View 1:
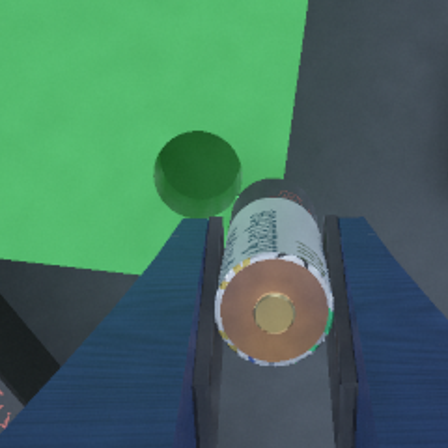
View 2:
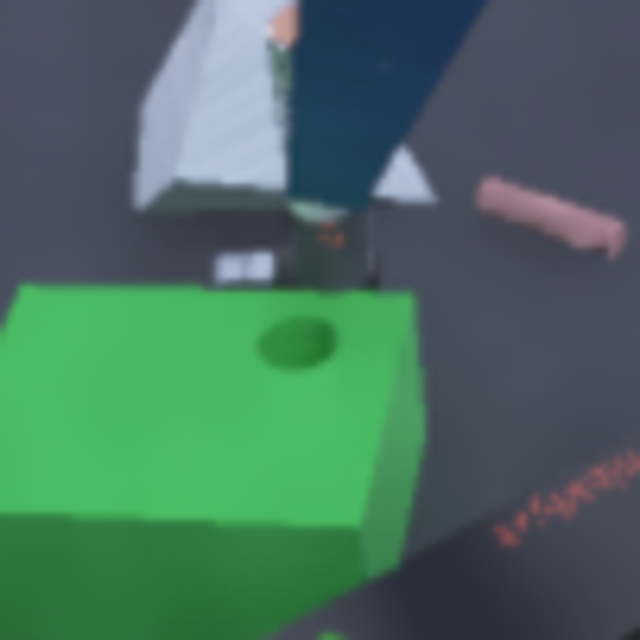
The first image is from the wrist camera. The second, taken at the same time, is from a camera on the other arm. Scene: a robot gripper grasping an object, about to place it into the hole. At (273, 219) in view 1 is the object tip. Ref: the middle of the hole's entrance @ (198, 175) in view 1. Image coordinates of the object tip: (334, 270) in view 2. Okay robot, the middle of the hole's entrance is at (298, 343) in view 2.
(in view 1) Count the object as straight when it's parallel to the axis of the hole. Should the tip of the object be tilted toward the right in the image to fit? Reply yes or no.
no
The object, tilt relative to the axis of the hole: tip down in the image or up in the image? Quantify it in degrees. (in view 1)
up, 1°
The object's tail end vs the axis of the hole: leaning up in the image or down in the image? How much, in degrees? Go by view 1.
down, 1°
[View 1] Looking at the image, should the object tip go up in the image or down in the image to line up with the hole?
up
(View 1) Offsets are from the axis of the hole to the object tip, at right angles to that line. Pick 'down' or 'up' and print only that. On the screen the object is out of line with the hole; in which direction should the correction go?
up
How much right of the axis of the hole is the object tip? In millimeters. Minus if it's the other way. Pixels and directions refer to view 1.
+12.7
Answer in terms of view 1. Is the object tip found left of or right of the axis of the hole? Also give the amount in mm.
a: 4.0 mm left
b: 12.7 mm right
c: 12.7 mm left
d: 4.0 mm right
b
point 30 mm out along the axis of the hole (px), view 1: (192, 206)
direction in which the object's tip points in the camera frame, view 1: [-0.02, -0.29, 0.96]
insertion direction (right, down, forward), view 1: [-0.07, -0.26, 0.96]
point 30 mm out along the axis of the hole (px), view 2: (277, 201)
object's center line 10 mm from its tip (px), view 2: (329, 225)
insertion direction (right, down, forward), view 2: [0.11, 0.63, 0.77]
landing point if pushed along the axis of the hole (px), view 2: (337, 296)
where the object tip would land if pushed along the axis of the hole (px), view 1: (271, 212)
